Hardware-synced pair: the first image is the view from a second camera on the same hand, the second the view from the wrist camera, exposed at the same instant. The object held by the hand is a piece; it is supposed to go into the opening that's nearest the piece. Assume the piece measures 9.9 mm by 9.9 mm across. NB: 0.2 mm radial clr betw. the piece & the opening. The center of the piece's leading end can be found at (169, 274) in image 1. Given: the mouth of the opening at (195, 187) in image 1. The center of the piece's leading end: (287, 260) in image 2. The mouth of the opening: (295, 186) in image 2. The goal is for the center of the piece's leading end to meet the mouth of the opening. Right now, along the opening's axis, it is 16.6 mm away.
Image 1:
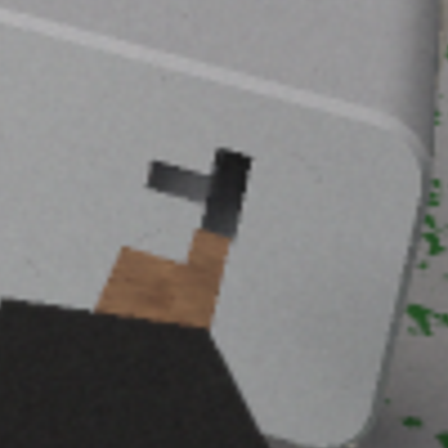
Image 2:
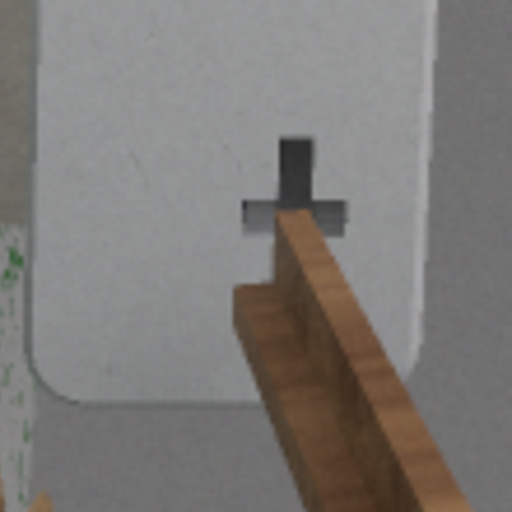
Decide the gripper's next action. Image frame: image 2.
Swing the piece's tail end 14.9° left, pivoting on its tip. Then slide it straight in.
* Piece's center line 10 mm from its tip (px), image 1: (158, 308)
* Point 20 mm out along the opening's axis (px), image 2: (286, 275)
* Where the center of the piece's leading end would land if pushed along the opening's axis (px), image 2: (295, 188)
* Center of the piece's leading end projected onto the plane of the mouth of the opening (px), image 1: (197, 187)
